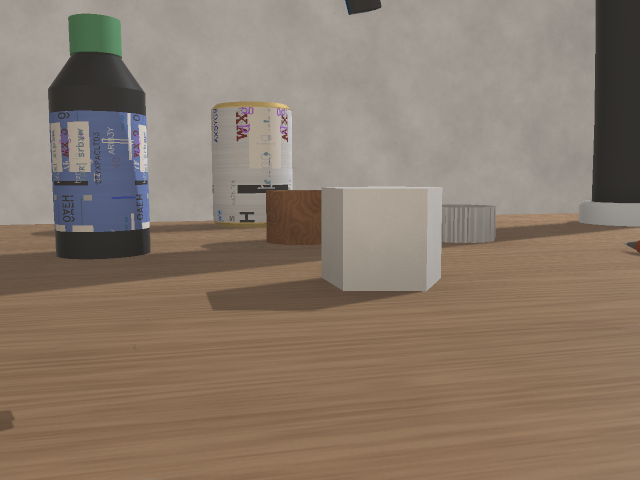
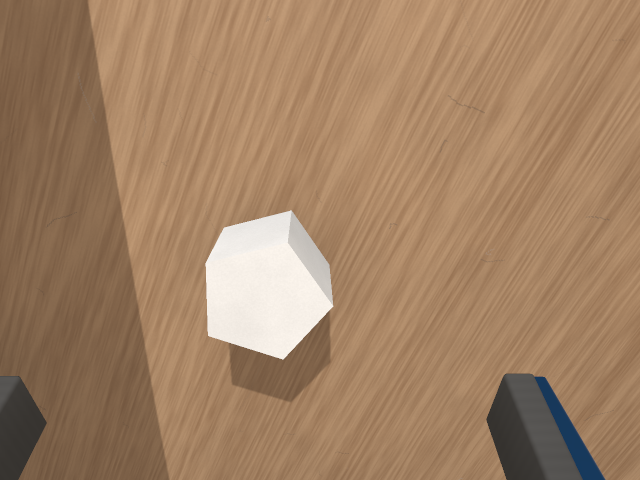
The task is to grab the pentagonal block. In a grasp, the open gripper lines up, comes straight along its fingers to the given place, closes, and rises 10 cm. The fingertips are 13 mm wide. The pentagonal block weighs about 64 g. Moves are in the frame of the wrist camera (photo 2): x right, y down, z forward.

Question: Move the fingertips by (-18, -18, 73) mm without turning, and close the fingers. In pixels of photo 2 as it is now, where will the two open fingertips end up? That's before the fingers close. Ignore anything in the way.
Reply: (109, 279) and (367, 279)

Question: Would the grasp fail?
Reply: Yes.

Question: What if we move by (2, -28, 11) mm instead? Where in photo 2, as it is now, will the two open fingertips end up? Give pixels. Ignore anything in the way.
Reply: (75, 259) and (483, 260)
